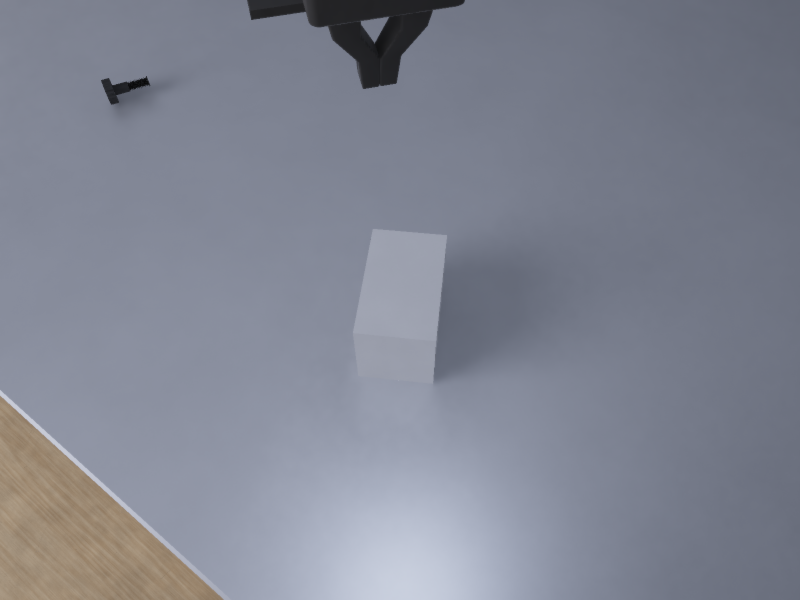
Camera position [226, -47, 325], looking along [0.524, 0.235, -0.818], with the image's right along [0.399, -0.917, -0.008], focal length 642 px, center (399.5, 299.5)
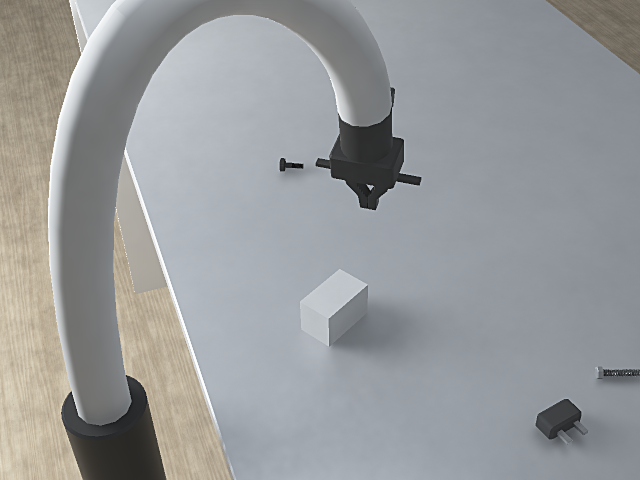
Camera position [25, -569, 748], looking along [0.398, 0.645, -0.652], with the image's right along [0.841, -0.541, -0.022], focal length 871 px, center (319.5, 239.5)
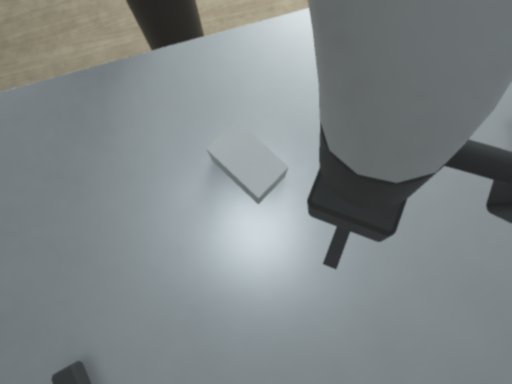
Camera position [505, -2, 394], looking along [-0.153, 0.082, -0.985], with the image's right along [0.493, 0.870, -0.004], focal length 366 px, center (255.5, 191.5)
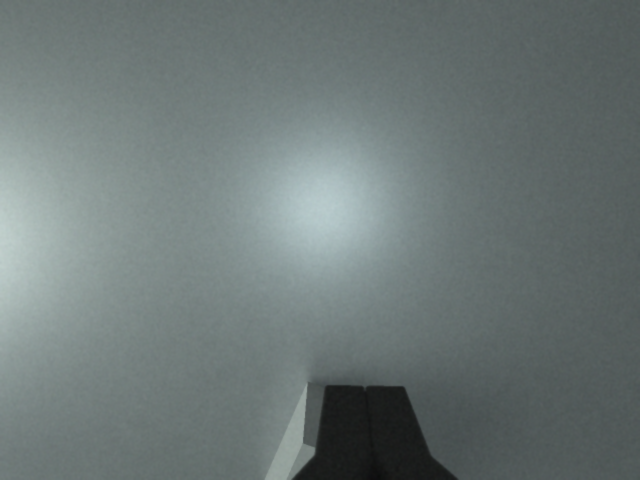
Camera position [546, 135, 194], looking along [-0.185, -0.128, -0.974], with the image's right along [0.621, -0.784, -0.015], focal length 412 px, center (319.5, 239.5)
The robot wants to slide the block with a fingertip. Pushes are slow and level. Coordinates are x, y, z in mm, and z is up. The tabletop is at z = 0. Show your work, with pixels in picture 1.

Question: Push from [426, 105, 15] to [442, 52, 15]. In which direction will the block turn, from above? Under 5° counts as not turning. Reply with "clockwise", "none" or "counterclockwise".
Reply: Center of mass: [402, 305]
Path: [307, 266] to [396, 274]
Looking along the push, its line passes 28 mm left of the center of mass.
Pushing on the left turns it clockwise.
Answer: clockwise
